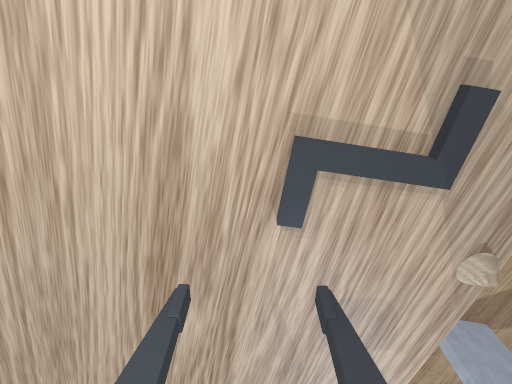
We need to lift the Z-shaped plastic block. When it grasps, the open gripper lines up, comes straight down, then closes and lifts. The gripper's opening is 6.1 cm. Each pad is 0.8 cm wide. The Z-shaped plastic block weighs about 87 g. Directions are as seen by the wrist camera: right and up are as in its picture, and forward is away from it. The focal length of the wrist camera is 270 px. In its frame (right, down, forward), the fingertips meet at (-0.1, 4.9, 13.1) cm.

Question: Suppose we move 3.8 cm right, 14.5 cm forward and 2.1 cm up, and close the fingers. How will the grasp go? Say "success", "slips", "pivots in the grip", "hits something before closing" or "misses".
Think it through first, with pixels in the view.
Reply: Open fingertips: (262, 218) and (321, 219)
Their height above the table: 0.8 cm
Way in: clear.
The fingers overlap it by 0.5 cm from their tips.
Width at the pads: 2.6 cm
Once gripped, the pads press on it head-on.
Weight: about 87 g
Center of mass: (373, 163), 9.6 cm horizontally from the middle of where it's gripped
The pads can hold that.
Answer: success

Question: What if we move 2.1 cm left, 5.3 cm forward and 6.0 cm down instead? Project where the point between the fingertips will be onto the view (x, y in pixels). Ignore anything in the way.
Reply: (223, 351)

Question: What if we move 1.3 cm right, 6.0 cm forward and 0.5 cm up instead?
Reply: (272, 254)
